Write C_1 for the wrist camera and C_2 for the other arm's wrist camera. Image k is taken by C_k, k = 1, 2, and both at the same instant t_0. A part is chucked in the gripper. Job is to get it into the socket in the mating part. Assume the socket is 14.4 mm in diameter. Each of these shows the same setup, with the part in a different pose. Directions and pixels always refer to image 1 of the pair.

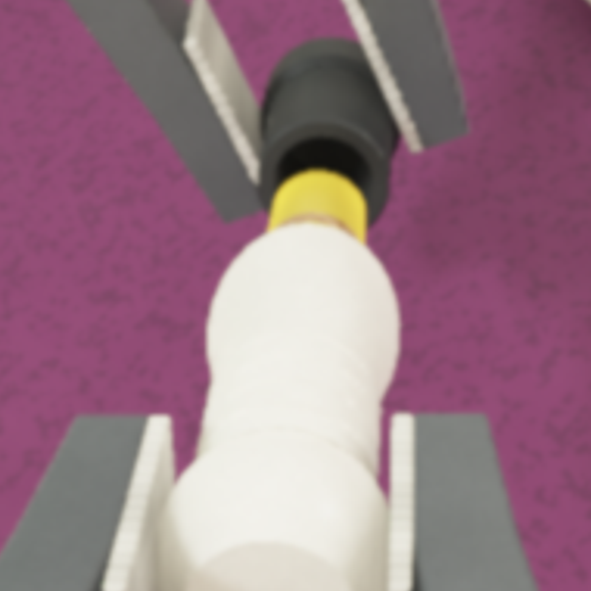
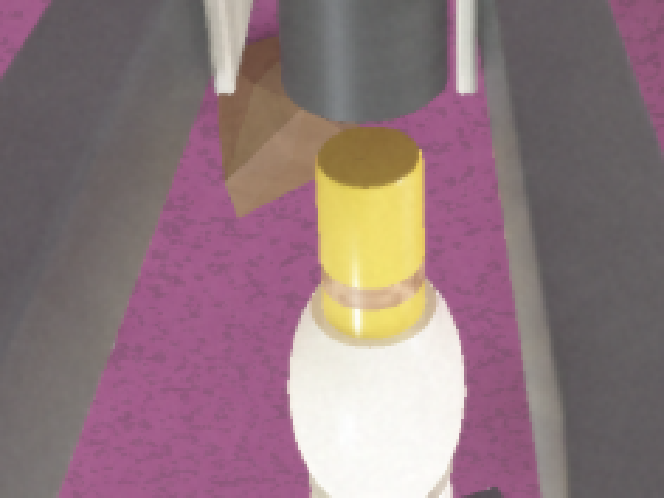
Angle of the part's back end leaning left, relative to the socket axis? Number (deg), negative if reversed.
0
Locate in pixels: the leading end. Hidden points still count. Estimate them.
[319, 214]
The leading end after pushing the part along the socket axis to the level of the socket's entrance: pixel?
[323, 183]

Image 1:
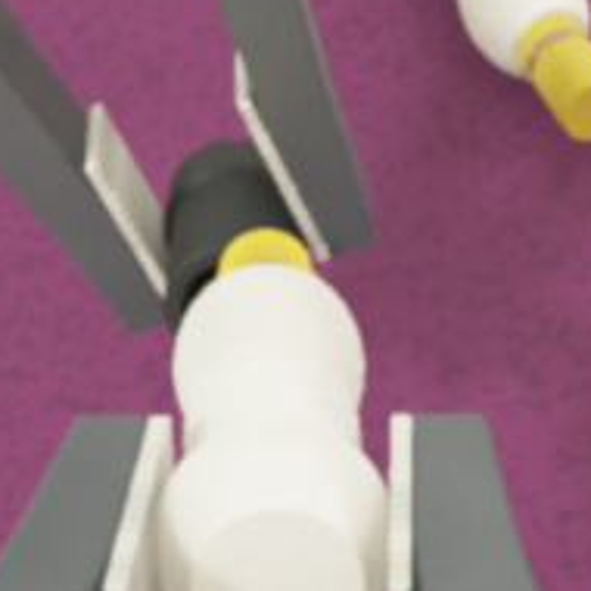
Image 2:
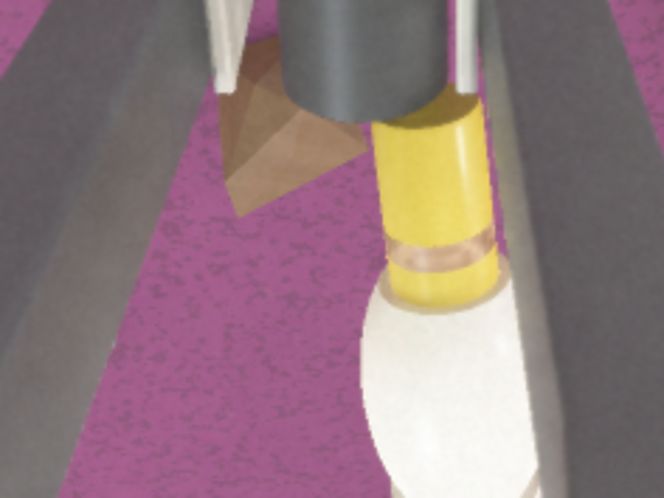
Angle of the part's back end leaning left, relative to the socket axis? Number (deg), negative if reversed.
-1
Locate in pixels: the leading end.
[265, 273]
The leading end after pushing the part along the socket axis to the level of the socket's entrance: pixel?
[265, 268]
